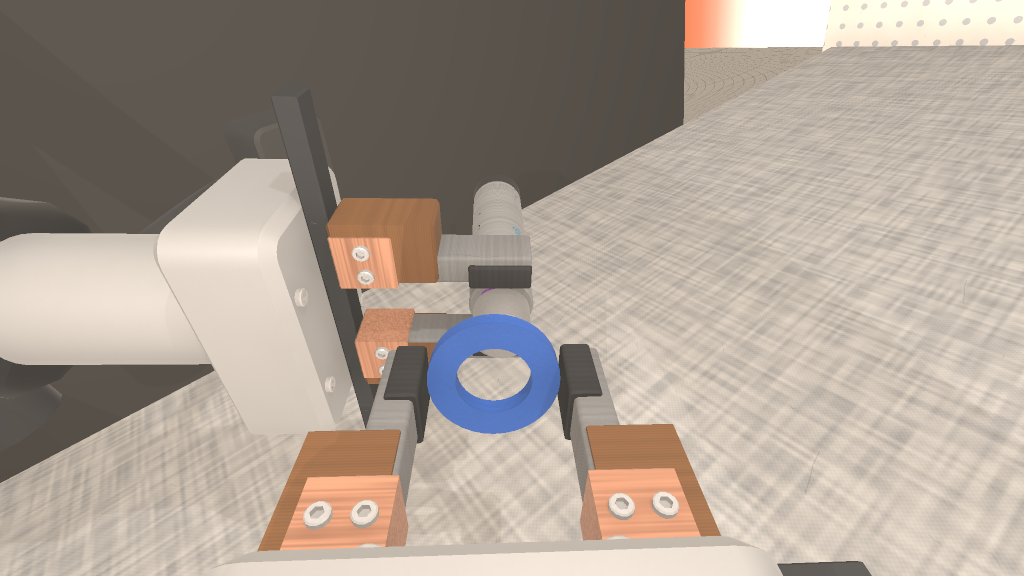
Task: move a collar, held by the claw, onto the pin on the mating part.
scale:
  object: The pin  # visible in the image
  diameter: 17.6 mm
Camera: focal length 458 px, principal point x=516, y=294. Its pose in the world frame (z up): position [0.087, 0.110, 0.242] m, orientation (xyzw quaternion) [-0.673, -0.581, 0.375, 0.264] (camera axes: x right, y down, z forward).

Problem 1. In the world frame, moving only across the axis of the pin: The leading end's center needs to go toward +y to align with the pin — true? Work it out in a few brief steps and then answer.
Move to the right ≈ 2.7 mm, along [-0.01, 0.98, -0.20]
Move away from the viewer ≈ -1.2 mm, along [-0.04, -0.20, -0.98]
y: 2.7 × 0.98 + -1.2 × -0.2 = 2.9 mm
=> yes
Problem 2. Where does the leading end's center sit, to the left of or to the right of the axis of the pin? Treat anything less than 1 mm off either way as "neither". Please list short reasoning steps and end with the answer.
Leading end at x=494, y=370, pin at x=502, y=341
Gap along the axis ≈ 9.9 mm
Pushed straight on, it lands at x=493, y=345
Its miss has a component of 9.3 px to the left
Scale that way ≈ 3.43 px/mm
Offset = 9.3 / 3.43 = 2.7 mm
=> left
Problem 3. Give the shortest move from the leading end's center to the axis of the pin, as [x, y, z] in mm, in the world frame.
[0.0, 2.9, 0.6]
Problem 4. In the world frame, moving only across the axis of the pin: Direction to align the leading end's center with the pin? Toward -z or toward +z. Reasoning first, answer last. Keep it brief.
Move to the right ≈ 2.7 mm, along [-0.01, 0.98, -0.20]
Move away from the viewer ≈ -1.2 mm, along [-0.04, -0.20, -0.98]
z: 2.7 × -0.2 + -1.2 × -0.98 = 0.6 mm
=> +z
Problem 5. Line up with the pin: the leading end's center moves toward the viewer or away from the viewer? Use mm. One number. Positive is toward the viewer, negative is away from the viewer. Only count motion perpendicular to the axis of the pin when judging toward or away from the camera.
1.2
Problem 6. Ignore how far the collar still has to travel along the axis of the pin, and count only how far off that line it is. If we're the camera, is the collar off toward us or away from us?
away from us
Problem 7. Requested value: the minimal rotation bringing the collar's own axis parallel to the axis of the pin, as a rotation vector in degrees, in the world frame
[0, 13, -2]
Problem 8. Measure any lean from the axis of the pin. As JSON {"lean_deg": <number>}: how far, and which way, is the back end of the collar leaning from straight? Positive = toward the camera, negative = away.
{"lean_deg": 13}
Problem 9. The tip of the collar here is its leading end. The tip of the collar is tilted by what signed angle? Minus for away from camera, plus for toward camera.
-13°
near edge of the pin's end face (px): x=502, y=324
